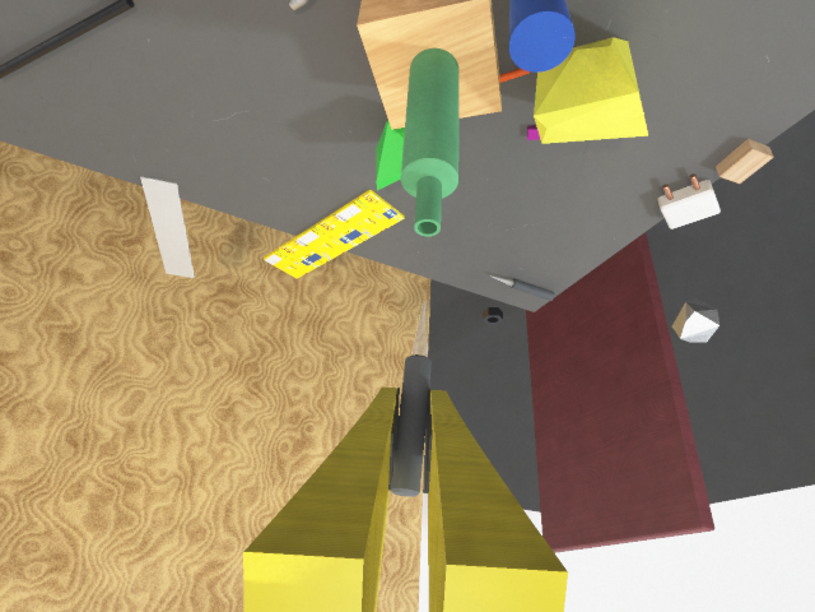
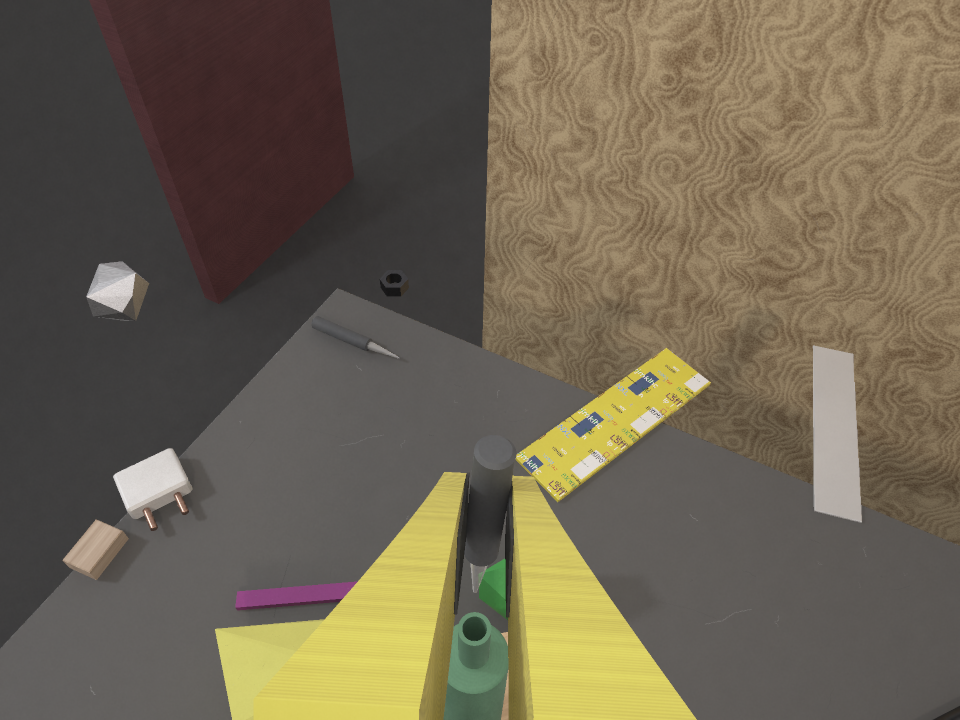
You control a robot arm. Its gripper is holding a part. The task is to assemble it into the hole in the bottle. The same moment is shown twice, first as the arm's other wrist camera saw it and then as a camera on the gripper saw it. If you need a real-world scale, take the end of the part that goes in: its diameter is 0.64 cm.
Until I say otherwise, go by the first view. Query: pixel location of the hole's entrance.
(427, 228)
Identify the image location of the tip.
(424, 301)
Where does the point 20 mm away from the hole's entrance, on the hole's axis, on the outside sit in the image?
(425, 264)
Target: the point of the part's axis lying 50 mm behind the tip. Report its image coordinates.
(411, 424)
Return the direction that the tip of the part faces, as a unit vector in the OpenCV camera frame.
[0.11, -0.87, 0.47]
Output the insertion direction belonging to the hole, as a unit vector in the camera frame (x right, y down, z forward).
[0.05, -0.85, 0.52]
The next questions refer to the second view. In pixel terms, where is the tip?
(475, 591)
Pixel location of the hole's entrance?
(474, 628)
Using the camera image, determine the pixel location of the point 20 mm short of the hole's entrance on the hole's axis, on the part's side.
(475, 607)
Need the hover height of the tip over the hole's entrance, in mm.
40 mm
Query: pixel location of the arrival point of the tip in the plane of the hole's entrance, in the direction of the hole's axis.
(473, 636)
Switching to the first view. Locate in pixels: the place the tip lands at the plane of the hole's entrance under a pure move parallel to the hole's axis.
(427, 224)
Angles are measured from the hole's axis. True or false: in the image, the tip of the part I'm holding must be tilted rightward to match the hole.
False
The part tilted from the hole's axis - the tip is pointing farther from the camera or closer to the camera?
closer
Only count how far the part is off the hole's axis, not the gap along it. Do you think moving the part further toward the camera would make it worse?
Yes
